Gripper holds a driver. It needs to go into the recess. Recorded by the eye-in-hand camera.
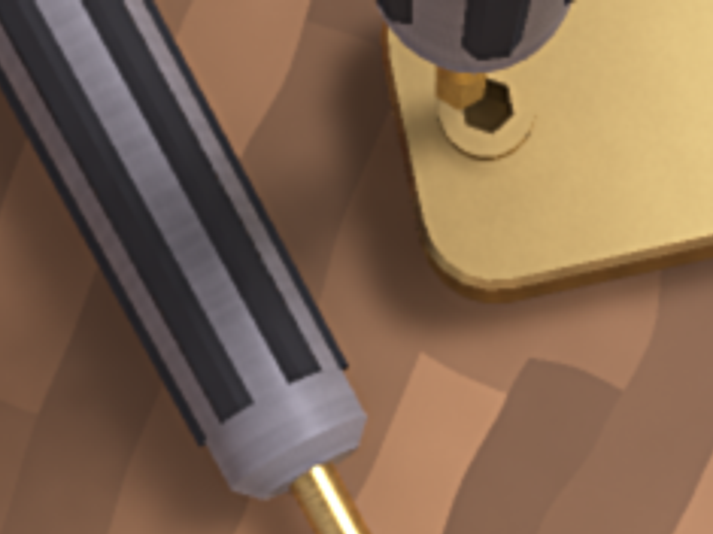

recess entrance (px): [486, 105]
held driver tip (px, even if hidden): [458, 83]
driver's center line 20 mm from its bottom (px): [466, 22]
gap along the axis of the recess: 7 mm
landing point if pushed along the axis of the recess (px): [459, 100]
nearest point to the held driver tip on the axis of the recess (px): [487, 88]
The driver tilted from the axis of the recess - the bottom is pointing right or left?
left
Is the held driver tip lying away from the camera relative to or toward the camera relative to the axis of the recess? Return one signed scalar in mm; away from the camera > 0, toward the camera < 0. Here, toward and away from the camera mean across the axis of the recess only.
1
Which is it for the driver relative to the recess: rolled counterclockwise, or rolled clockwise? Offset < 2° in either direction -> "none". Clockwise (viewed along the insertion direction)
clockwise
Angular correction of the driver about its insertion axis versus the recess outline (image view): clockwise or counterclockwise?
counterclockwise
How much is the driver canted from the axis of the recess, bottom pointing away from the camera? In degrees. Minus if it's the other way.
-1
